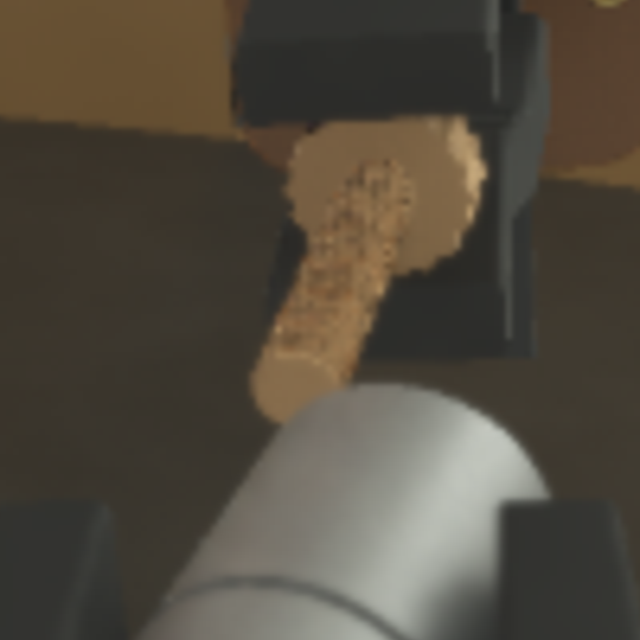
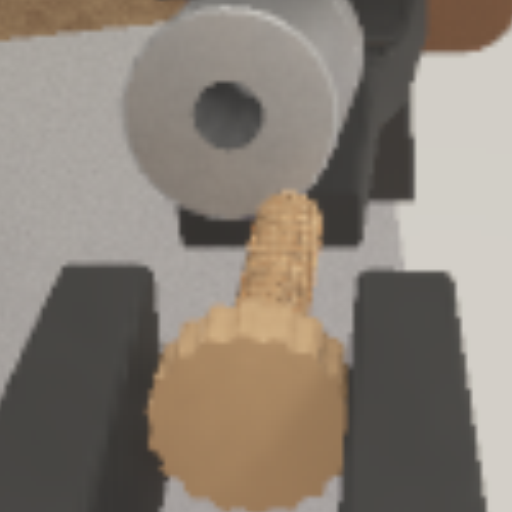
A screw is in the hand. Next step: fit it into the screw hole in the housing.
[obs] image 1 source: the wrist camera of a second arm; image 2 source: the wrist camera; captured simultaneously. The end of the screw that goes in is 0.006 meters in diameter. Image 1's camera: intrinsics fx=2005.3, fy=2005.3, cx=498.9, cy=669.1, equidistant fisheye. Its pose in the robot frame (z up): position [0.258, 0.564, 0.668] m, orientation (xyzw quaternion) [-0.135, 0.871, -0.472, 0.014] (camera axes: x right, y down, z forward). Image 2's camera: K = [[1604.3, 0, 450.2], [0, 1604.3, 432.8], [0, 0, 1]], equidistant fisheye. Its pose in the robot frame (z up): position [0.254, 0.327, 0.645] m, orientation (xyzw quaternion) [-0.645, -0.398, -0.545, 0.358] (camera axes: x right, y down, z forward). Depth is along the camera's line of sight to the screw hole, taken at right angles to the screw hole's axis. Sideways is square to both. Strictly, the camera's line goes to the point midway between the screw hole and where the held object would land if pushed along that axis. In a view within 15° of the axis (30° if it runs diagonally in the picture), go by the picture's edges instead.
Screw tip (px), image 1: [295, 392]
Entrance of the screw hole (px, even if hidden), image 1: [407, 516]
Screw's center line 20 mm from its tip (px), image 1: [356, 246]
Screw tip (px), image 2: [289, 222]
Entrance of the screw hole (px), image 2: [228, 115]
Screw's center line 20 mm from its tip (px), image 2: [267, 332]
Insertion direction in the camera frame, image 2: [0.03, -0.42, 0.91]
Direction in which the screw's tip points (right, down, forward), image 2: [-0.01, -0.53, 0.85]
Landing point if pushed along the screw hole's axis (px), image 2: [294, 208]
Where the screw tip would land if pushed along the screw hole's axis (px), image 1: [274, 423]

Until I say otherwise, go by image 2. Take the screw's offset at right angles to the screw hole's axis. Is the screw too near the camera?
No

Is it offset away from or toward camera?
Away

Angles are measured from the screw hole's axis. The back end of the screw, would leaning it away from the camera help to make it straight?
No

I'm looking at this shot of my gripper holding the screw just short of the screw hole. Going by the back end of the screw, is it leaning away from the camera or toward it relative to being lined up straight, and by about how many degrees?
Away from the camera, 5°

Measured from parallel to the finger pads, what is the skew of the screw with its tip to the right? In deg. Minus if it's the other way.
0

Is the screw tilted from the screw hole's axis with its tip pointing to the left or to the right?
Left

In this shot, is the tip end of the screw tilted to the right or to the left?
It's tilted to the left.
